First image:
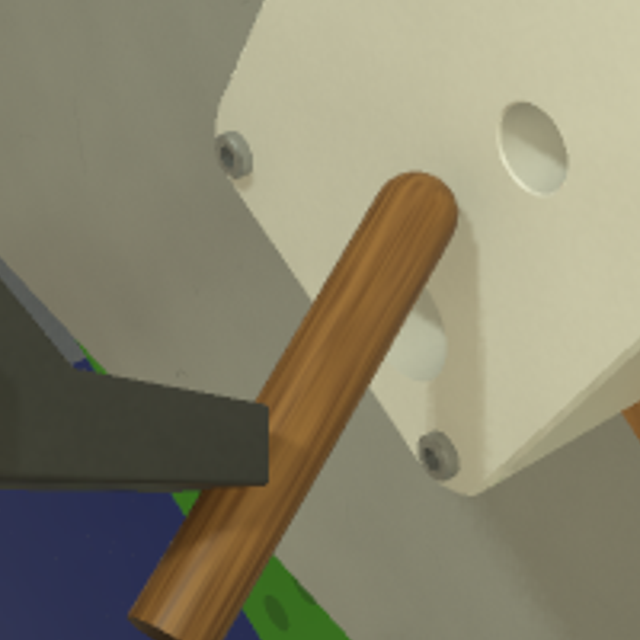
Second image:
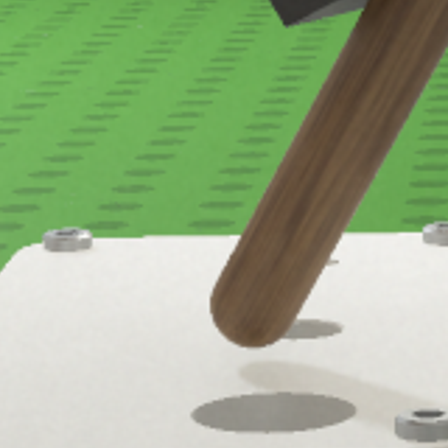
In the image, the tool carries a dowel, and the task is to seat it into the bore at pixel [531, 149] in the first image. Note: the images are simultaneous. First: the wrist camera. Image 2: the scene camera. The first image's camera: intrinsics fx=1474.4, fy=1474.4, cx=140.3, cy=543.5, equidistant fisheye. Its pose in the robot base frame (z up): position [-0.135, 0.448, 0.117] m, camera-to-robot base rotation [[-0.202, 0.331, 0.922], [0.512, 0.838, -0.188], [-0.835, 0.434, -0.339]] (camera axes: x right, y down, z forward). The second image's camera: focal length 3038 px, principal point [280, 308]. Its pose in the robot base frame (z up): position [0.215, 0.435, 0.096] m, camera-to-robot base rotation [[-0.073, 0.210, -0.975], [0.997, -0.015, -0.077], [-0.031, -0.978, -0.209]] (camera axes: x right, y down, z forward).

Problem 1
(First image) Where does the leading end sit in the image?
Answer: [434, 182]
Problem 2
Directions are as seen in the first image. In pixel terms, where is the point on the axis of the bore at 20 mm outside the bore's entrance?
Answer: [341, 230]
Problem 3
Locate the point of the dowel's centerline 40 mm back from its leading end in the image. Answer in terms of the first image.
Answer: [207, 573]
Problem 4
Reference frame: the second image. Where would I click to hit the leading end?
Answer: [234, 338]
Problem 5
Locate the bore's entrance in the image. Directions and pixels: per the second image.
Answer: [299, 329]
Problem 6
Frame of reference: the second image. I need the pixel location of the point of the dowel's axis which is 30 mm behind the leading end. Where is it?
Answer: [395, 45]
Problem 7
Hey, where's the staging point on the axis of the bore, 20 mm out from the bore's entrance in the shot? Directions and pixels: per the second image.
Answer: [292, 105]
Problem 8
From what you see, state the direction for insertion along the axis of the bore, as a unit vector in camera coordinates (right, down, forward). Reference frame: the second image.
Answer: [0.03, 0.98, 0.21]
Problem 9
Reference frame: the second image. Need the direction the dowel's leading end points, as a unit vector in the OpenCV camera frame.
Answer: [-0.44, 0.79, 0.42]
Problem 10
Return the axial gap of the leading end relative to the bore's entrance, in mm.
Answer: 1.7 mm
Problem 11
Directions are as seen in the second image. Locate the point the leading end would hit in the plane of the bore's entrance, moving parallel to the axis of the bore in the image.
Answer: [235, 358]
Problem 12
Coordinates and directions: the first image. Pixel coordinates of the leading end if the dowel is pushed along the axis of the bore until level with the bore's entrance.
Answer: [448, 176]
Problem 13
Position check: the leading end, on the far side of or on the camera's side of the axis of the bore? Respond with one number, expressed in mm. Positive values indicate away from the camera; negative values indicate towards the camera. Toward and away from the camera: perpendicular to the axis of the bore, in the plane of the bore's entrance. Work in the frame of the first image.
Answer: +12.0
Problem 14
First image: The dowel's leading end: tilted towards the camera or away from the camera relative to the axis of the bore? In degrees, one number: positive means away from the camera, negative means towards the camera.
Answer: -2
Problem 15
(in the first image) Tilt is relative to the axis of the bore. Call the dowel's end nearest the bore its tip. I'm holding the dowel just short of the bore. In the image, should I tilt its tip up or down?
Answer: Down
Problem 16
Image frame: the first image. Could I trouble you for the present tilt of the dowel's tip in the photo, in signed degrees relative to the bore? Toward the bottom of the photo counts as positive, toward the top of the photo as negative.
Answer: -32°
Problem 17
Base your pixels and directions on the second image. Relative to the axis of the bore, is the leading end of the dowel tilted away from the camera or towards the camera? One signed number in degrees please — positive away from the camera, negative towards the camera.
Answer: +16
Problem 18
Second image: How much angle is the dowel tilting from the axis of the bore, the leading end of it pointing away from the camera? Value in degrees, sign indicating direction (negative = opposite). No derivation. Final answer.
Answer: +16
